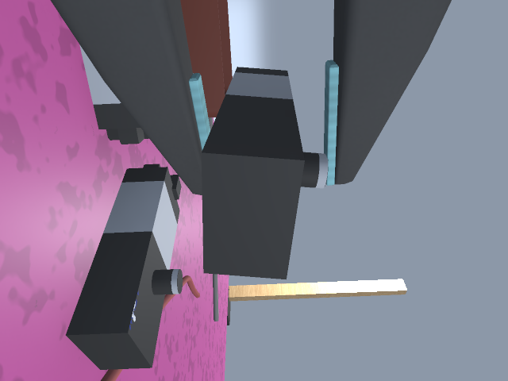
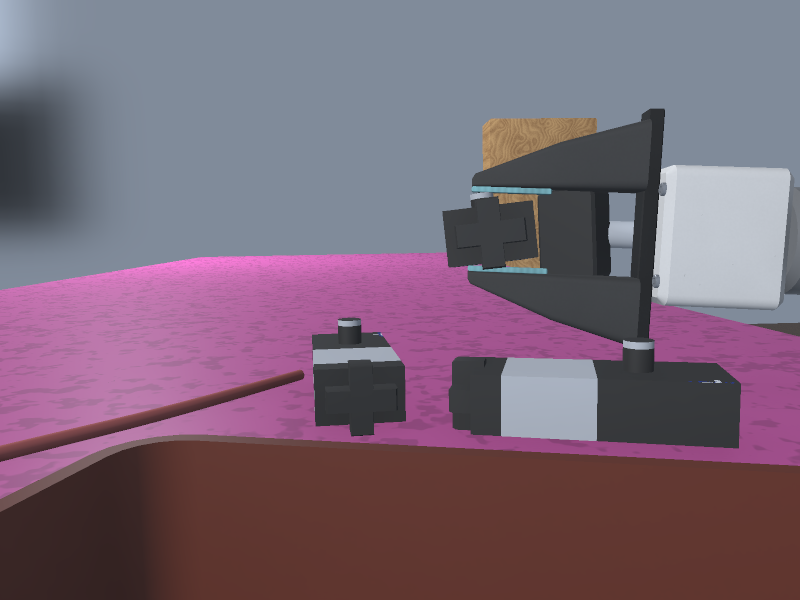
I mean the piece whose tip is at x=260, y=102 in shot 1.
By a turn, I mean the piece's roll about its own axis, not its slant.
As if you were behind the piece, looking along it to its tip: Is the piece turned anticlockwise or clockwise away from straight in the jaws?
Clockwise
